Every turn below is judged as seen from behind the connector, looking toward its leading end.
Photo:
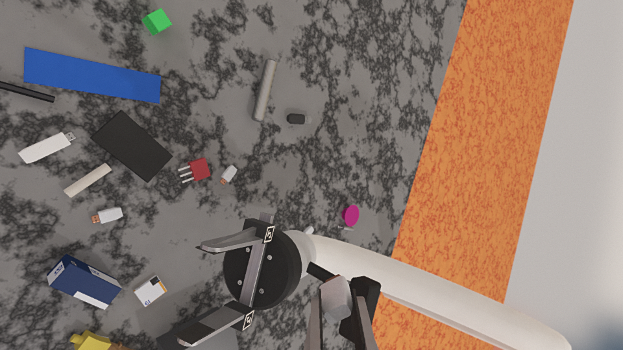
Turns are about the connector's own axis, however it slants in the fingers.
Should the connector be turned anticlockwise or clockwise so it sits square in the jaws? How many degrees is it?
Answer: 28.3° clockwise

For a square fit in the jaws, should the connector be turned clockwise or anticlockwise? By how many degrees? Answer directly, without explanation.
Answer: 28.3° clockwise
